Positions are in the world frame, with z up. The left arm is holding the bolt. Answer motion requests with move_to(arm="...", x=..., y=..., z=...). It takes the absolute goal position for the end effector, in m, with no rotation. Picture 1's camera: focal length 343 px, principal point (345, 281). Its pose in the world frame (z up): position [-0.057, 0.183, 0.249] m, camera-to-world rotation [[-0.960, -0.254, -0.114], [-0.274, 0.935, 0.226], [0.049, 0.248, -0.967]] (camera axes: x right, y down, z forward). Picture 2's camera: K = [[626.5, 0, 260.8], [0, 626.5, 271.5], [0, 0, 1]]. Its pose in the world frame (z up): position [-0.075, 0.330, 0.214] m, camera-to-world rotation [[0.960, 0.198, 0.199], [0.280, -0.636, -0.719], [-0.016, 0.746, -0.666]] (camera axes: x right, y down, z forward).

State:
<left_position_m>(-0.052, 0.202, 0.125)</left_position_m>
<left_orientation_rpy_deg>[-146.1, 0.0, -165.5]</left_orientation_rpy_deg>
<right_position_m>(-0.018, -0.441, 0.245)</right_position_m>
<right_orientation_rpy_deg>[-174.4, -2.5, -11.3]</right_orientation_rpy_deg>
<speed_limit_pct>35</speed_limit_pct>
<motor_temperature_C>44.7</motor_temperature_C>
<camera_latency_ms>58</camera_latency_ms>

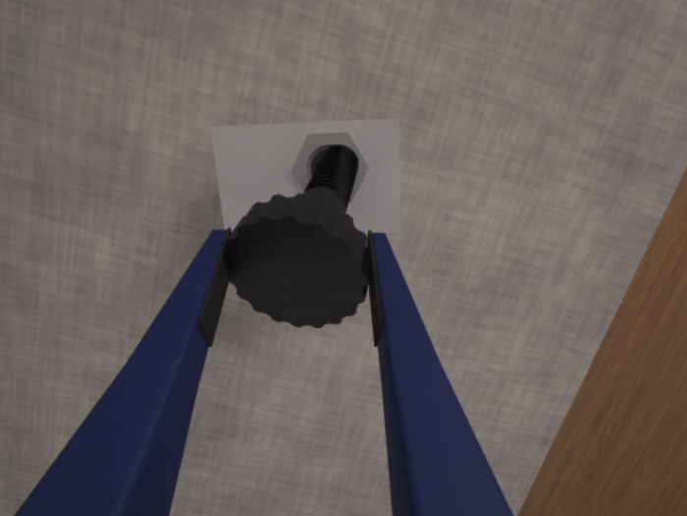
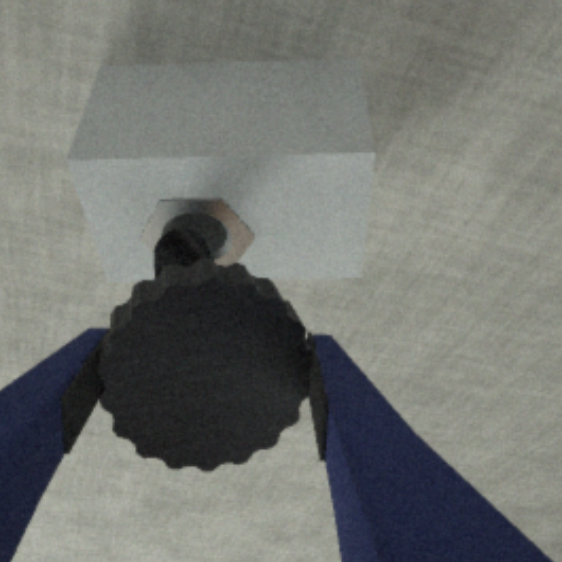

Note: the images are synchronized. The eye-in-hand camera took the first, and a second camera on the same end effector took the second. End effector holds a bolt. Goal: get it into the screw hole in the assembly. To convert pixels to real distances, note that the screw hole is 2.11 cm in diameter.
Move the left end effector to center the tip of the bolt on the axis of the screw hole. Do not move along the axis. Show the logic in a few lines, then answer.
Now at (-0.052, 0.202, 0.125)
Move by (0.004, 0.004, 0.000)
x: -0.052 + 0.004 = -0.048
y: 0.202 + 0.004 = 0.206
z: 0.125 + 0.000 = 0.125
=> move_to(arm="left", x=-0.048, y=0.206, z=0.125)
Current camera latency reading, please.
58 ms
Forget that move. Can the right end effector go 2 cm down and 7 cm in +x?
move_to(arm="right", x=0.052, y=-0.441, z=0.225)
